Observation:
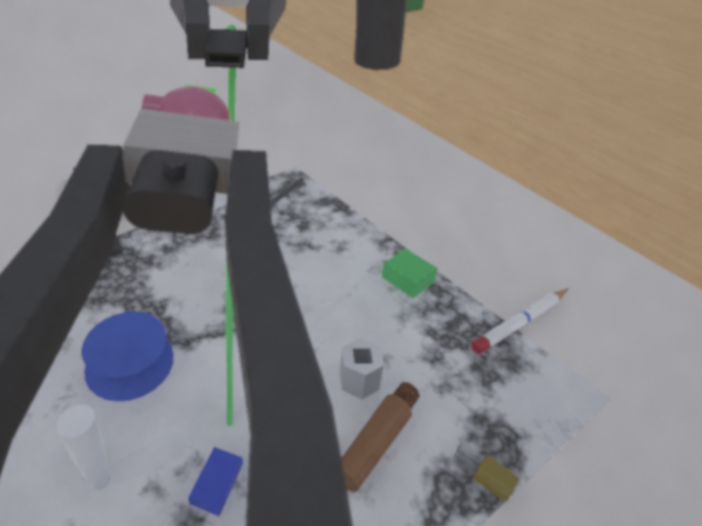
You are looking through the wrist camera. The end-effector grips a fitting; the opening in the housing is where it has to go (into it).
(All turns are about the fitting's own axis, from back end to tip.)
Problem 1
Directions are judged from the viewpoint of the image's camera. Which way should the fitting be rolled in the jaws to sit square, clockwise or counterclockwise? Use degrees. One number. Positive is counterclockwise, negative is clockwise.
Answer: 7

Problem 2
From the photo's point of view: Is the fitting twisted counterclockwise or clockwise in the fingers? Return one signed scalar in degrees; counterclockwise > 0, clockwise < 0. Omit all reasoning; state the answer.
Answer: -7

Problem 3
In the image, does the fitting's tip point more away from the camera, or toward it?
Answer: away
